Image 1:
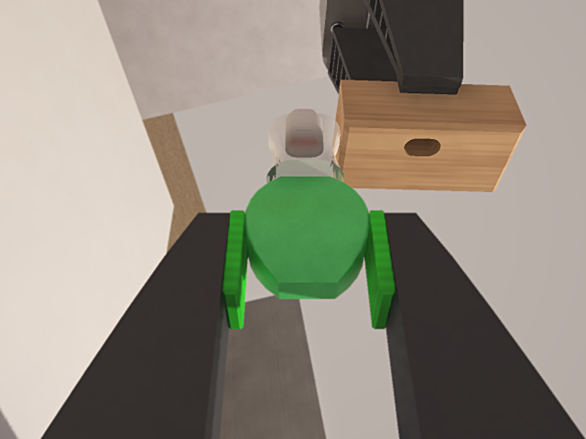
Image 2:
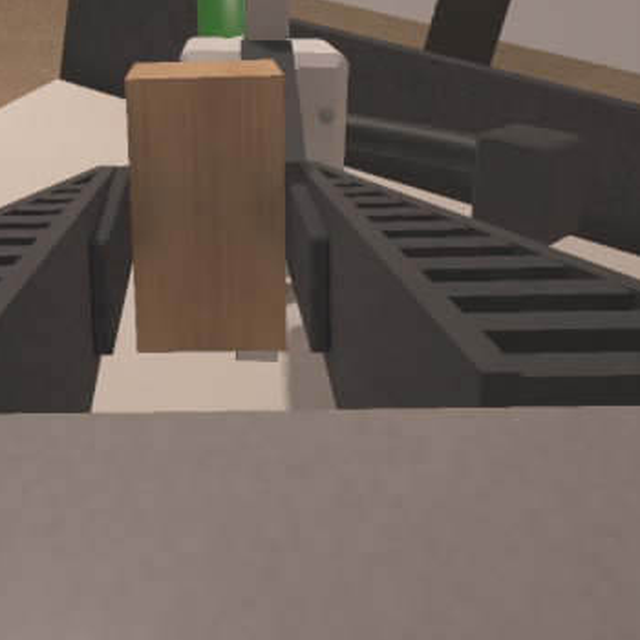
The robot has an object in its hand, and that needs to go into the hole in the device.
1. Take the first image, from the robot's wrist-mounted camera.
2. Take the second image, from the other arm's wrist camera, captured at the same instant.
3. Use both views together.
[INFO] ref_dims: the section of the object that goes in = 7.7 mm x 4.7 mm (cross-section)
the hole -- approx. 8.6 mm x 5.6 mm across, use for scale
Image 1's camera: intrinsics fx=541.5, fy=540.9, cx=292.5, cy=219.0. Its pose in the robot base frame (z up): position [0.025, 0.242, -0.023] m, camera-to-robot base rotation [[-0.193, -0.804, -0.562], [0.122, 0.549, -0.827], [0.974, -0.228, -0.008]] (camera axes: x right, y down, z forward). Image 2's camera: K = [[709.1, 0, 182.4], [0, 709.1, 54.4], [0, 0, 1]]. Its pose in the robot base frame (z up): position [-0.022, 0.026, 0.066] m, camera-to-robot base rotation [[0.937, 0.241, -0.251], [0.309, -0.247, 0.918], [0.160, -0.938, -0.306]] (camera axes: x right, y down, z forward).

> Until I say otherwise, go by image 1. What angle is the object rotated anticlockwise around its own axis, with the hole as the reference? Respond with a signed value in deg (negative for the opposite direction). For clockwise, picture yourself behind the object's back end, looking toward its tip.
+3
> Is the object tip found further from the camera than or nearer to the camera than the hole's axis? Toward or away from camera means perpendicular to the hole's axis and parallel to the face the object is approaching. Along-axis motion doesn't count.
Nearer
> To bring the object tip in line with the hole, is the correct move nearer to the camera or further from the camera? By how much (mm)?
Further, 17.6 mm
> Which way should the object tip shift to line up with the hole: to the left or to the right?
Right
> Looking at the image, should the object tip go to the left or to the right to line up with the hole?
Right
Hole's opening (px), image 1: (422, 147)
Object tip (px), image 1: (303, 115)
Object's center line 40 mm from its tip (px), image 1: (307, 271)
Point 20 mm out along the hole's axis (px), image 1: (436, 212)
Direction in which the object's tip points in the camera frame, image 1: [0.00, -0.77, 0.64]
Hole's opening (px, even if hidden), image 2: (234, 193)
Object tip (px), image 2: (299, 340)
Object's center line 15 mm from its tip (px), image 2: (288, 299)
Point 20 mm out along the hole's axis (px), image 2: (229, 159)
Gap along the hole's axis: 3.2 mm
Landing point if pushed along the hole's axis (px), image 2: (301, 350)
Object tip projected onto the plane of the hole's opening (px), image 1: (303, 105)
